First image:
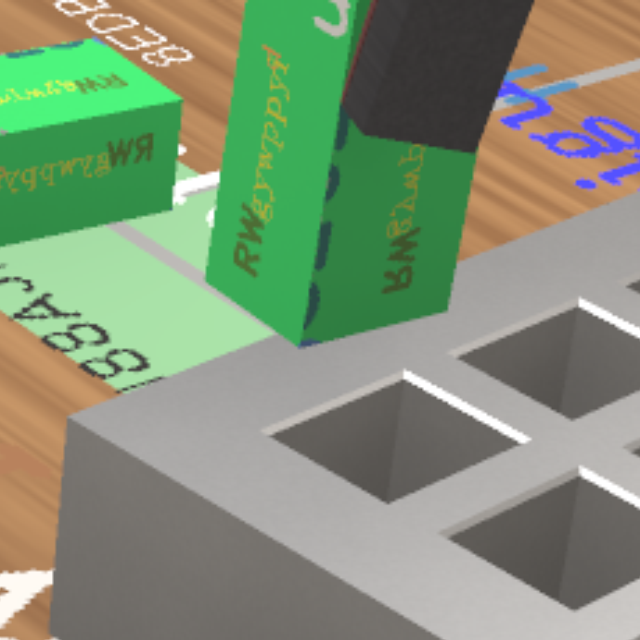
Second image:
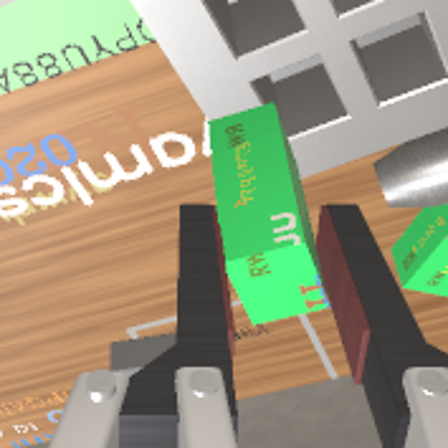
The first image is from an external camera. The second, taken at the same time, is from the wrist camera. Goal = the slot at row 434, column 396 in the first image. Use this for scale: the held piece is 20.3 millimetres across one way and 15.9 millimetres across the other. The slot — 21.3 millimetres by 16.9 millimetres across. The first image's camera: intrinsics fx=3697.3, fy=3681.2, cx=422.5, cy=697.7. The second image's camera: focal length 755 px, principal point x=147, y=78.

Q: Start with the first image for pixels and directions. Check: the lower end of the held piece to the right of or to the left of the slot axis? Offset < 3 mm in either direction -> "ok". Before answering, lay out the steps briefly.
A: Tip at x=326, y=296, slot at x=396, y=434
Gap along the axis ≈ 10.0 mm
Pushed straight in, it lands at x=315, y=379
Its miss has a component of 87.6 px left
Scale that way ≈ 9.49 px/mm
Offset = 87.6 / 9.49 = 9.2 mm
=> left

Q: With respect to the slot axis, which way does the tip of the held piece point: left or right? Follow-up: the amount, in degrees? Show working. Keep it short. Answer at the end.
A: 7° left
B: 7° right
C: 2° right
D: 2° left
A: Tip at x=326, y=296
10 mm back along its center line: x=340, y=211
If it were straight, that would be at x=337, y=211
The difference has a component of 3.3 px right
At about 9.67 px/mm, that's 3.3 / 9.67 = 0.3 mm
Its tail end leans asin(0.3 / 10) = 2° that way, so its tip points left
=> D

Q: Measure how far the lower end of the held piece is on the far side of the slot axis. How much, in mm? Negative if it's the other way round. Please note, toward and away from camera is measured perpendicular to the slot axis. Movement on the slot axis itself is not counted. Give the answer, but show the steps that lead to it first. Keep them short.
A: The first image: tip at x=326, y=296, slot at x=396, y=434
The second image: tip at x=253, y=142, slot at x=301, y=100
Let g be the gap along the axis, d the offset away from the first image's camera, and s the offset to the right in the first image
s ≈ -9.2 mm
In the first image it looks 13.3 mm out along the axis: 0.87 g + 0.49 d + 0.01 s = 13.3
In the second image it looks 7.3 mm out along the axis: 0.66 g - 0.48 d - 0.57 s = 7.3
Solving: g = 10.0 mm, d = 9.5 mm
=> +9.5

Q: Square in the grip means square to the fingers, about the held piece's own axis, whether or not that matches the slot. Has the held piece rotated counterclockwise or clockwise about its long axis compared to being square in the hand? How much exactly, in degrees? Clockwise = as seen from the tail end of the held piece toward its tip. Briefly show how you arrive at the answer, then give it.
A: Across its tip, its midline runs from x=251, y=314 to x=399, y=278
Square in the fingers, that would run from x=234, y=297 to x=416, y=295
So it's rolled about 21° counterclockwise
=> 21° counterclockwise

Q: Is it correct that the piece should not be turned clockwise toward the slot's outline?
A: Yes

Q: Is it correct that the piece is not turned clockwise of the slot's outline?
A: No

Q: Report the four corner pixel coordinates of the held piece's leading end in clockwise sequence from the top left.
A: x=204, y=281, x=351, y=247, x=447, y=311, x=299, y=348

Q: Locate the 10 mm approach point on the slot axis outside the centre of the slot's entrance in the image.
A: x=408, y=351

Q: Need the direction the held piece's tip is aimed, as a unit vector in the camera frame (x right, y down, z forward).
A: [-0.16, 0.83, 0.54]

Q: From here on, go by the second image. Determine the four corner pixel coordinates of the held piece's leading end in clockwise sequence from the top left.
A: x=207, y=121, x=274, y=101, x=296, y=163, x=234, y=180

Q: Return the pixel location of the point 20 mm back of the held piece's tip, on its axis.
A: x=263, y=204

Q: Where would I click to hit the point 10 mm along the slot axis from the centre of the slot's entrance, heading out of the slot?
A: x=308, y=127

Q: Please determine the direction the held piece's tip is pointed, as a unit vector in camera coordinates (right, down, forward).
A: [0.00, -0.59, 0.81]

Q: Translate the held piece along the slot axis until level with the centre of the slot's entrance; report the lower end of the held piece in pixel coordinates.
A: x=248, y=115
